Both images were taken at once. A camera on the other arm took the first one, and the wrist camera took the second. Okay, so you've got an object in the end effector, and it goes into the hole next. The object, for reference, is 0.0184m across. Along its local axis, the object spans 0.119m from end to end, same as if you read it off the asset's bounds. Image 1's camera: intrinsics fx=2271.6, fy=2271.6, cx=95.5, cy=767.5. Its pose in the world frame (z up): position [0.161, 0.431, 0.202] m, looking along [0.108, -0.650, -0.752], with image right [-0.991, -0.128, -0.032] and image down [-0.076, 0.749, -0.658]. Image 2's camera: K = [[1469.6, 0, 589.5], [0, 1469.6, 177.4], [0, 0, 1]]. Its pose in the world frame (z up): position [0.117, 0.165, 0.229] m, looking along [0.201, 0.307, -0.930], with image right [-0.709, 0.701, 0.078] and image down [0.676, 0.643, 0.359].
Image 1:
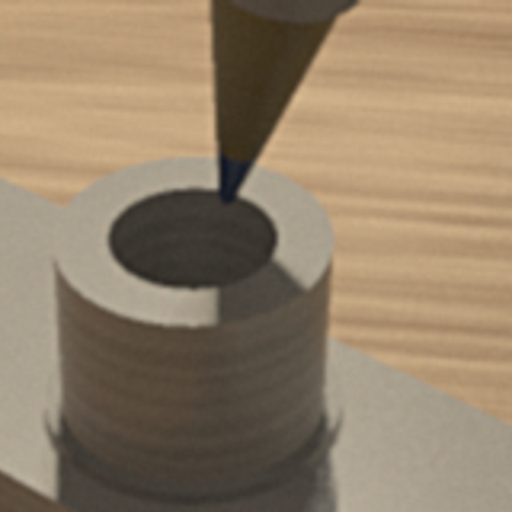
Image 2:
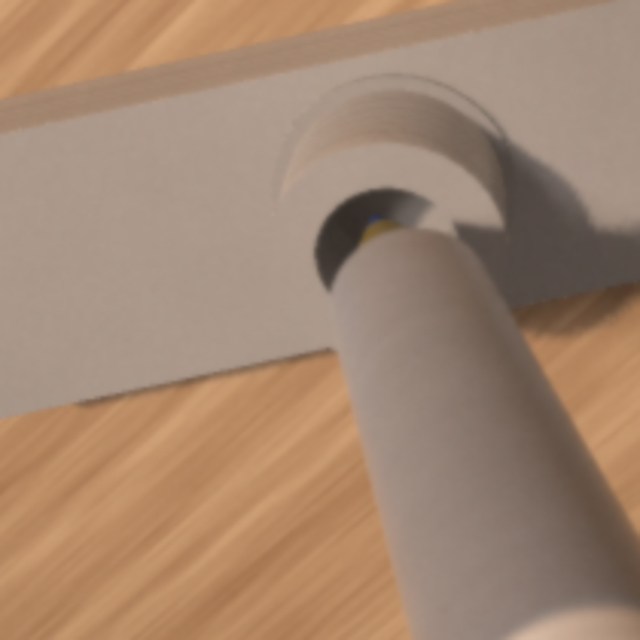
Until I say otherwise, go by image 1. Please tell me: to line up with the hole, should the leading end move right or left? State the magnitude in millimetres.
Left, 3.8 mm
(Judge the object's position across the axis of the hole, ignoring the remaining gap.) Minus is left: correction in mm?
-3.8 mm
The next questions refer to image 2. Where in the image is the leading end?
[377, 221]
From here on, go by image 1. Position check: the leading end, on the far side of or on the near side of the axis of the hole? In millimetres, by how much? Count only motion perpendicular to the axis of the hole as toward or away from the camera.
Far side, 4.6 mm
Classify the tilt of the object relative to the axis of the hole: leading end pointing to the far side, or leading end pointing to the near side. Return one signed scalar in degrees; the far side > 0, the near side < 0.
5
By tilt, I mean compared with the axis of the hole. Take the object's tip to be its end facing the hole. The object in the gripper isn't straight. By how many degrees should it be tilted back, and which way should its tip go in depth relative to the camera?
5°, tip toward the camera
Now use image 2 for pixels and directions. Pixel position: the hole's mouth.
[388, 255]
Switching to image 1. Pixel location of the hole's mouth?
[192, 237]
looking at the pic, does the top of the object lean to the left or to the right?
right
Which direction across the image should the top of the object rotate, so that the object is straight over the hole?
Left
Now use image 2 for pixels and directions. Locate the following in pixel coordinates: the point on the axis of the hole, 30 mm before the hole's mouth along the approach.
[375, 360]
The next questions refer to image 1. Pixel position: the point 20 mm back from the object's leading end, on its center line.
[260, 55]
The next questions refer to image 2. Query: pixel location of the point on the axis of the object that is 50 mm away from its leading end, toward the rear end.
[438, 371]
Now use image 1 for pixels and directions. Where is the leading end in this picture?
[226, 199]
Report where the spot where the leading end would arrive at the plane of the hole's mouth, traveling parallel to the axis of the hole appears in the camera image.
[226, 213]
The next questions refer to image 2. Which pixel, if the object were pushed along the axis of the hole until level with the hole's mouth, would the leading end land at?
[378, 215]
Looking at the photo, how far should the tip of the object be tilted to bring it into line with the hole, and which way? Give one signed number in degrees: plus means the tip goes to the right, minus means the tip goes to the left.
10°
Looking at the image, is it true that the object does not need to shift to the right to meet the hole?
No
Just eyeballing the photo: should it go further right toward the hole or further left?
It should go further right.
